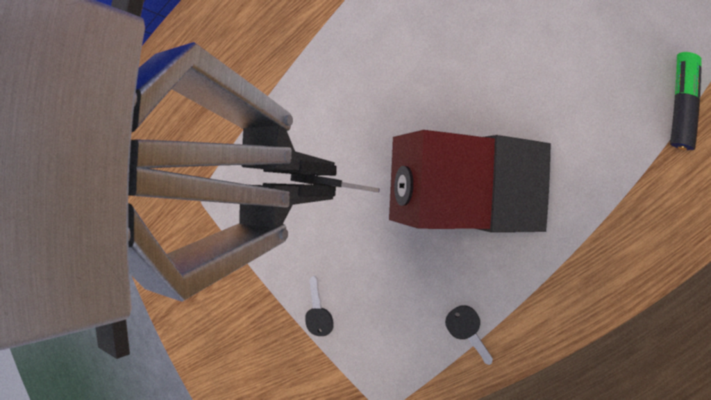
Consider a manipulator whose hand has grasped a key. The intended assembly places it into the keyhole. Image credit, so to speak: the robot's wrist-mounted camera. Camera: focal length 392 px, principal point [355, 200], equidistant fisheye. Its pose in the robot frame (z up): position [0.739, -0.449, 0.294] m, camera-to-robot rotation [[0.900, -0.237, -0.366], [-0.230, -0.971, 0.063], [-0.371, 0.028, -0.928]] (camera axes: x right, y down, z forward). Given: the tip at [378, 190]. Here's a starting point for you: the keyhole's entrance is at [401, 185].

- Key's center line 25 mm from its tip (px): [342, 184]
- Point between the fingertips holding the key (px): [318, 180]
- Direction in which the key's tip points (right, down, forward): [0.83, 0.11, 0.55]
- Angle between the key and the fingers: 33 degrees
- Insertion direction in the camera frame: [0.96, 0.03, 0.29]
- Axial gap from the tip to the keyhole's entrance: 19.8 mm
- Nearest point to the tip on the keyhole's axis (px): [372, 184]
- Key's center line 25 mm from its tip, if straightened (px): [336, 188]
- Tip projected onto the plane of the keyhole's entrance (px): [409, 191]
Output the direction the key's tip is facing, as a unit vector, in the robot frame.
[0.51, -0.27, -0.81]
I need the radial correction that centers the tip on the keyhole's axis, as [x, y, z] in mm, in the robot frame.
[-5.9, 5.5, -9.2]
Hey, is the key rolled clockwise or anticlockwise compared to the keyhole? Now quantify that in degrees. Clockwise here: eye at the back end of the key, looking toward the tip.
Hard to tell from this view: somewhere between 23 degrees clockwise and 12 degrees anticlockwise. I'd look again from closer, or from another side.
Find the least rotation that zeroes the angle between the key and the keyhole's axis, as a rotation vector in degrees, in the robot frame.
[-1, -17, 5]
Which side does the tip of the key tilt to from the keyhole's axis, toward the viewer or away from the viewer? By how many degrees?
17 degrees away
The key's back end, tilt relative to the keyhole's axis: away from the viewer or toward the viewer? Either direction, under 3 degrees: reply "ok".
Toward
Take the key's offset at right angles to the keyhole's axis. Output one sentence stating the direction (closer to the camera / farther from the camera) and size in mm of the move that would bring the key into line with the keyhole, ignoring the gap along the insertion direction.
Move it 11.7 mm farther from the camera.
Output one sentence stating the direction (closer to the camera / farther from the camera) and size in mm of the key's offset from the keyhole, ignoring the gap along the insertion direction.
The key is 11.7 mm closer to the camera.
